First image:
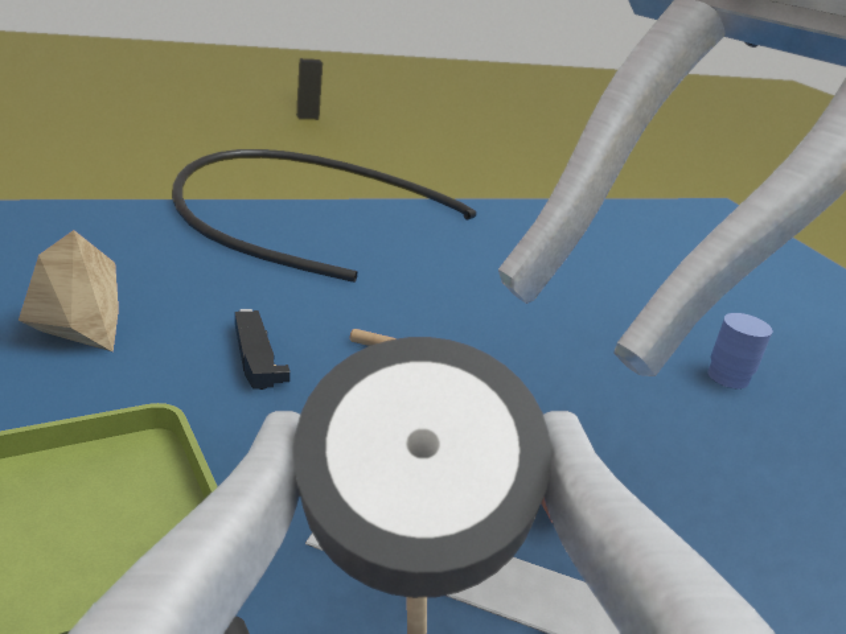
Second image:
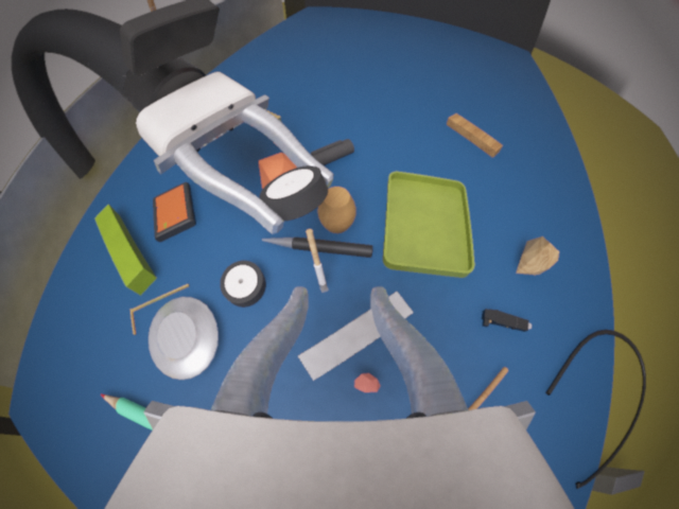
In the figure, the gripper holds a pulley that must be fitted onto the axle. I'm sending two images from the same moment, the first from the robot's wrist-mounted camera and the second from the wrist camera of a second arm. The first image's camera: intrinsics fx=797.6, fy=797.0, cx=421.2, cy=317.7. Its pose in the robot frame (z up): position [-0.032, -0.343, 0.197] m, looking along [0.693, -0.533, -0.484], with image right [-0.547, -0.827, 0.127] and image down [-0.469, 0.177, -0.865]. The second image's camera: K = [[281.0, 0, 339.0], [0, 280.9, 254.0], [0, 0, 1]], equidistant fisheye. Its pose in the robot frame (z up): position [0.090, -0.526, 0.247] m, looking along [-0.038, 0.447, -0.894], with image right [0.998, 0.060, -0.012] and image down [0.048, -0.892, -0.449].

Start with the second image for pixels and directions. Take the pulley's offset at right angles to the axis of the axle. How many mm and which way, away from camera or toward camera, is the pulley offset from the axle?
1 mm away from the camera.
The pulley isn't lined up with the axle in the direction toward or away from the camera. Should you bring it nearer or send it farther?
Nearer
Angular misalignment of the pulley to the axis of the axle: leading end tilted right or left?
right
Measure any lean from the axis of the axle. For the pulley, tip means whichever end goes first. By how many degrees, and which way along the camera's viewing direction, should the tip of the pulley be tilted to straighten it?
10° away from the camera
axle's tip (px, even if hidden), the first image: [416, 554]
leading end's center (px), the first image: [420, 478]
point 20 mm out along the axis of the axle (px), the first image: [415, 495]
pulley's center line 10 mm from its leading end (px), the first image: [422, 454]
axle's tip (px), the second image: [309, 231]
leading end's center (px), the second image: [298, 200]
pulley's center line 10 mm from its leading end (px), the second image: [292, 188]
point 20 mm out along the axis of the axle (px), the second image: [304, 210]
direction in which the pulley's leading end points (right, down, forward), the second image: [0.31, 0.69, 0.65]
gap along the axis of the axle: 28 mm
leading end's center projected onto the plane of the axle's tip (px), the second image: [305, 230]
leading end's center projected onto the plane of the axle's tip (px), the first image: [420, 565]
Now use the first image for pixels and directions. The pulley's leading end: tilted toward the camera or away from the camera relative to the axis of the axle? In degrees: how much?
away, 14 degrees
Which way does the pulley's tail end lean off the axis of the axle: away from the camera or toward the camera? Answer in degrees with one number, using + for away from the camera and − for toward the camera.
-14
